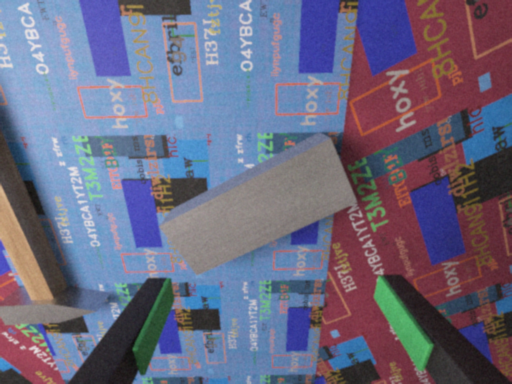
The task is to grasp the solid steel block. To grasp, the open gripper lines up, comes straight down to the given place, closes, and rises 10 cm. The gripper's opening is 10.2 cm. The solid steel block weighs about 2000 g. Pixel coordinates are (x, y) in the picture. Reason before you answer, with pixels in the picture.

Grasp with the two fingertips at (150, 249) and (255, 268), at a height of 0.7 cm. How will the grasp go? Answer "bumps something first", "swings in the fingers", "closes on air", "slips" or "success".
Way in: clear.
The fingers overlap it by 2.5 cm from their tips.
They meet a corner or a slope.
That's too steep for friction to hold.
Answer: slips
